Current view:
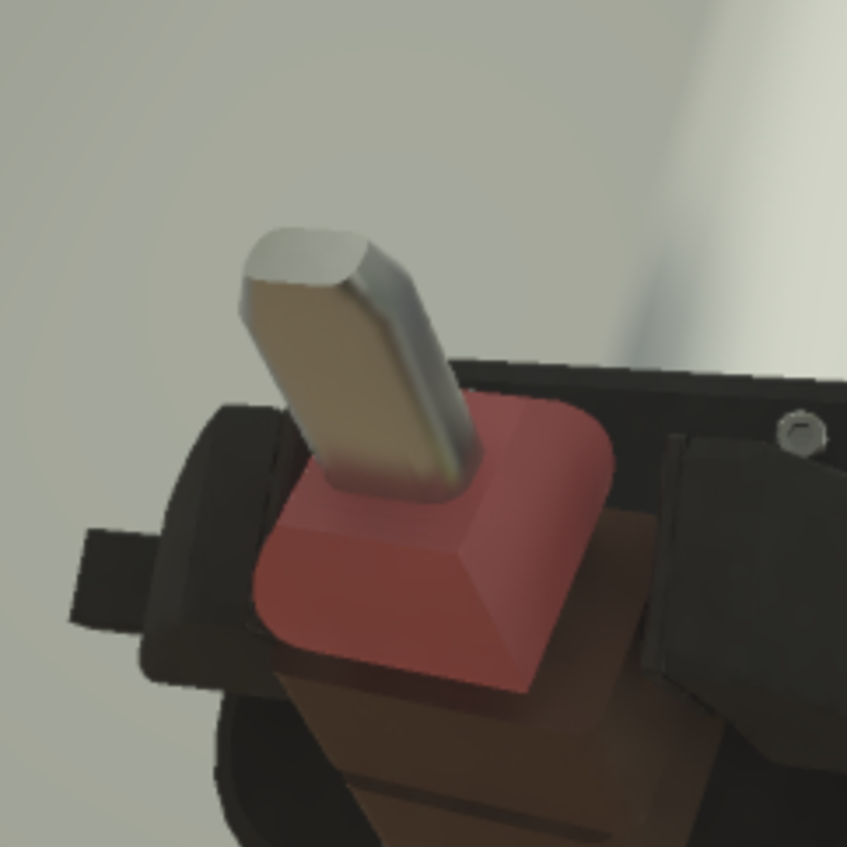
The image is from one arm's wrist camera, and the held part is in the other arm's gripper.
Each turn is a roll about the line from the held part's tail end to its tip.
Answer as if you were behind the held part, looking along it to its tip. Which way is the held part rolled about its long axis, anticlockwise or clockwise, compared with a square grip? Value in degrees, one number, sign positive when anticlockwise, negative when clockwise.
7
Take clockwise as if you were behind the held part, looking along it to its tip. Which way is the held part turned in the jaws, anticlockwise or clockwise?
anticlockwise
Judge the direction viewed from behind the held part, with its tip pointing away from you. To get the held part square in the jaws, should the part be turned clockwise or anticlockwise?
clockwise
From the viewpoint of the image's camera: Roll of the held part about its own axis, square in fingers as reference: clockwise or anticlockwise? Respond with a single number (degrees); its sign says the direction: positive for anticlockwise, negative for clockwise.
-7
